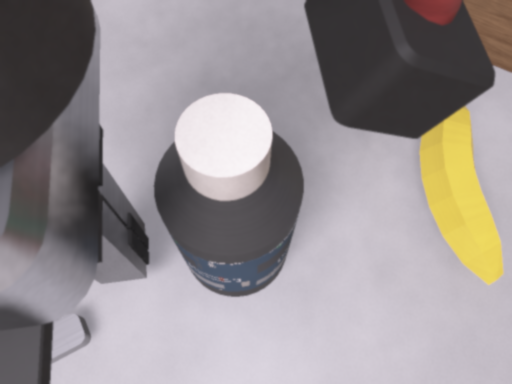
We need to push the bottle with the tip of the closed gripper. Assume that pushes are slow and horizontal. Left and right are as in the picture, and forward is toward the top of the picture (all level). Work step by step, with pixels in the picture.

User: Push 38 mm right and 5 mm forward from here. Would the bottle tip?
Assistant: Center of mass: (232, 213)
Path: (124, 253) to (200, 244)
The push is 10 mm up, and the edge of the base is 27 mm past the center of mass.
Tipping takes table friction over about 2.7, and most tables have less.
Answer: No
